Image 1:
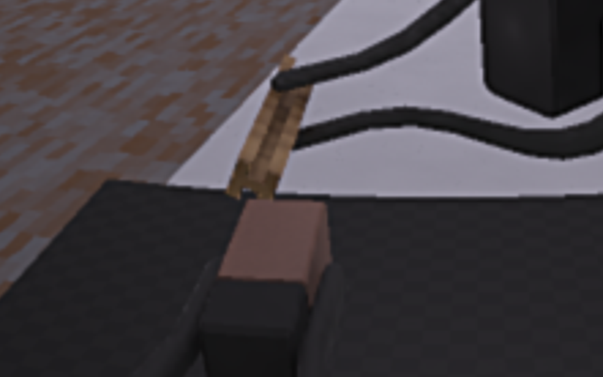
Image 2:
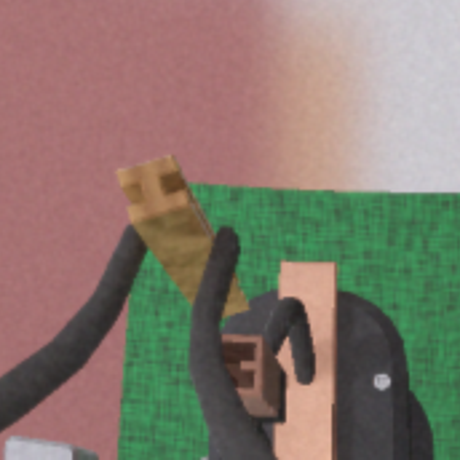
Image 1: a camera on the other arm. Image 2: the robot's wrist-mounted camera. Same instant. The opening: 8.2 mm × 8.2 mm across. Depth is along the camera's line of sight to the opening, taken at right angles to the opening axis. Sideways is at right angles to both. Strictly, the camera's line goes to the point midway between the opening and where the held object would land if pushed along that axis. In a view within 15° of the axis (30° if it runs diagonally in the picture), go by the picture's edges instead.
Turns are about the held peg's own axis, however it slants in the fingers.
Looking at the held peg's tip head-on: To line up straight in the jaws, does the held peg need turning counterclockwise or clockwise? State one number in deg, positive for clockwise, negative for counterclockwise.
-23
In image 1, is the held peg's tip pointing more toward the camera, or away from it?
Toward
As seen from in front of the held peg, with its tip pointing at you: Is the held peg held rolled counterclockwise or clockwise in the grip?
Clockwise
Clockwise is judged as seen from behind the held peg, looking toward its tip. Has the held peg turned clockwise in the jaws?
No
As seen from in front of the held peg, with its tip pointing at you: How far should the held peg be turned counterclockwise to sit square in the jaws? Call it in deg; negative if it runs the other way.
23
